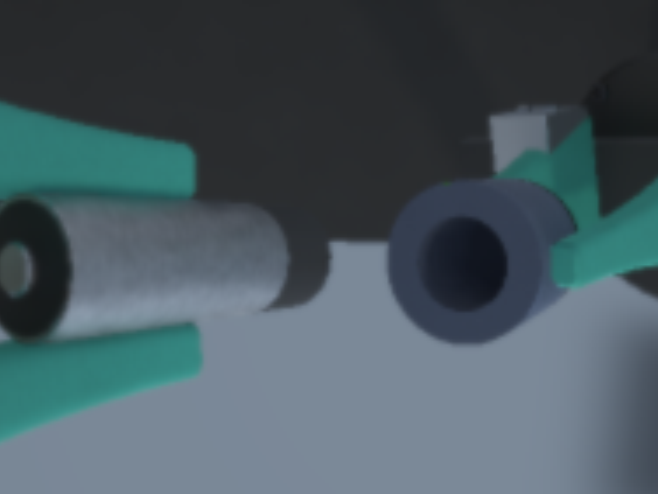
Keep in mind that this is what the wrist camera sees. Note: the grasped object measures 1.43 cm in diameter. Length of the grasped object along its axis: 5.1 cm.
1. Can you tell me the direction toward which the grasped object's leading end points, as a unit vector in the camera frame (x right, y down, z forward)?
[0.25, -0.03, 0.97]

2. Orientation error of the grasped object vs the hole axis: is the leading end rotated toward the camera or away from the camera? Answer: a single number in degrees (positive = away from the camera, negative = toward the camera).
1

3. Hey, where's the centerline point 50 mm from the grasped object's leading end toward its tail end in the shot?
(21, 268)

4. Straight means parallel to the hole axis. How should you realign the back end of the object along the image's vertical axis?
Tilt it down

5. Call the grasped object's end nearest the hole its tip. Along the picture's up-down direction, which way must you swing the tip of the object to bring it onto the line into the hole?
Upward

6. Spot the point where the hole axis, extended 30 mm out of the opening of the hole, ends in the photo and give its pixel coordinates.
(385, 288)

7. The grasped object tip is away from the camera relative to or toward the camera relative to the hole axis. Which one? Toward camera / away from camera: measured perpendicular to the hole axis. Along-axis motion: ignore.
away

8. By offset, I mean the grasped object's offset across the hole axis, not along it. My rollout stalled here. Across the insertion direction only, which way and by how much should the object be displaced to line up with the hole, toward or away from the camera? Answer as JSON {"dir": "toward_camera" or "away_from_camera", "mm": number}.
{"dir": "toward_camera", "mm": 14}

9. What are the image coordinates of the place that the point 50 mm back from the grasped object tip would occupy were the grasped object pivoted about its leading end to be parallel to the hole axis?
(24, 310)

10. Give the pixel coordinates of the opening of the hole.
(461, 264)

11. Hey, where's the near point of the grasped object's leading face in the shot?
(331, 245)

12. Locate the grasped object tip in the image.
(288, 256)

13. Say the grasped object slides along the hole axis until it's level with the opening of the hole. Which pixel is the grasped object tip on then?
(377, 239)
